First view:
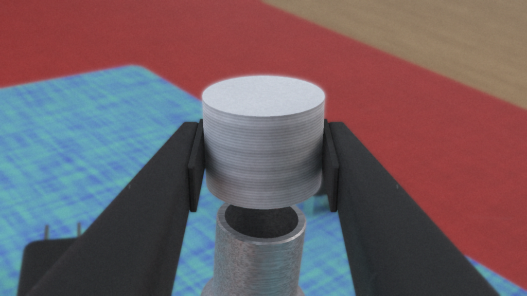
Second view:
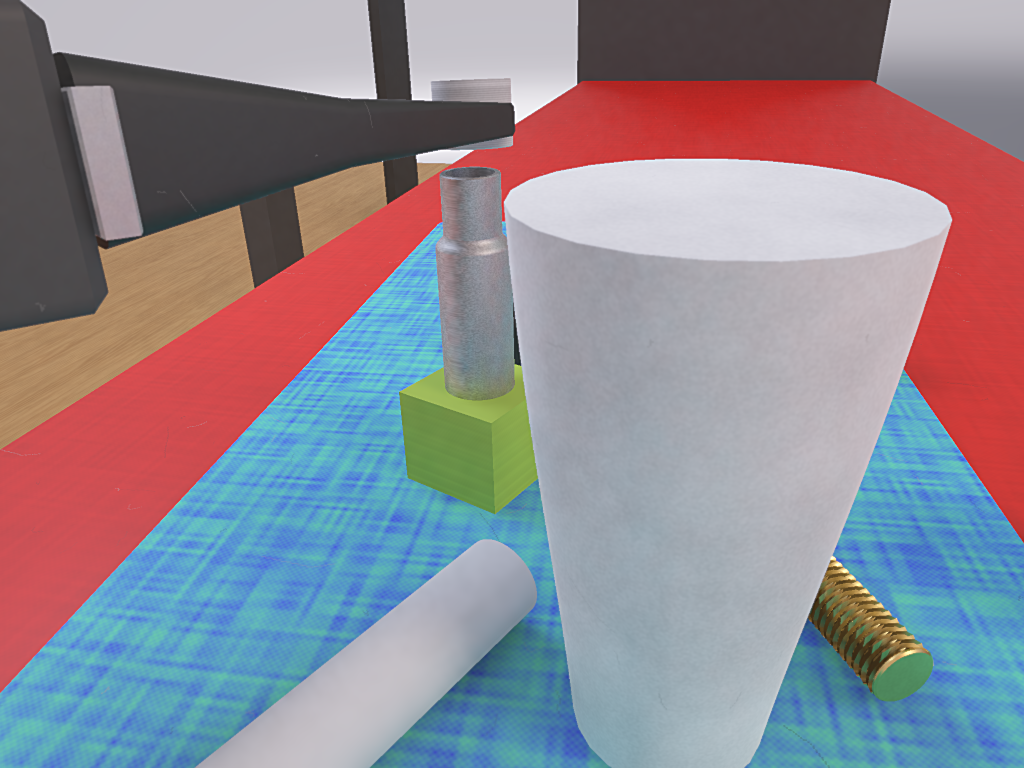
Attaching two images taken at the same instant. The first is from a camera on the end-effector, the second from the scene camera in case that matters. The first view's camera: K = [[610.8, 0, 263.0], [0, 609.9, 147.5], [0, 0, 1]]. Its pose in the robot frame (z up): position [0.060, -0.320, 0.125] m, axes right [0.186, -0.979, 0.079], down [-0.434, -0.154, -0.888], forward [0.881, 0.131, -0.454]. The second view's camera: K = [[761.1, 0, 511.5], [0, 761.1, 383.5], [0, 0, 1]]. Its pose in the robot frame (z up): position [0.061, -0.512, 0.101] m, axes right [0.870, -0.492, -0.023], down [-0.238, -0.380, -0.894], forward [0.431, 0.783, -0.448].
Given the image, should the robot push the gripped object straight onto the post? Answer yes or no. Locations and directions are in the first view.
No. Tilt the gripped object's tail end 5° right and 3° towards the camera, pivoting on its lower end. Move the gripped object 2.1 mm towards the camera. Then slide it straight on.
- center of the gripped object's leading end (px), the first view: [263, 181]
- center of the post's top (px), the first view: [261, 216]
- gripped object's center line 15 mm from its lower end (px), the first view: [263, 110]
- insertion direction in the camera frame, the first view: [-0.08, 0.89, 0.45]
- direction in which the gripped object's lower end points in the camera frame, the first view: [0.00, 0.91, 0.41]
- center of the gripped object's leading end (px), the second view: [474, 146]
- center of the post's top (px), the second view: [470, 172]
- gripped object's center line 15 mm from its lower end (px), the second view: [471, 92]
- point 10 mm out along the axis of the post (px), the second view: [468, 137]
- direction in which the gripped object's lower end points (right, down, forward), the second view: [0.04, 0.93, 0.36]
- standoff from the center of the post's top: 7.0 mm
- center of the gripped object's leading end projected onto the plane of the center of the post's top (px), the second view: [475, 171]
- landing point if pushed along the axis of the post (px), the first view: [260, 210]
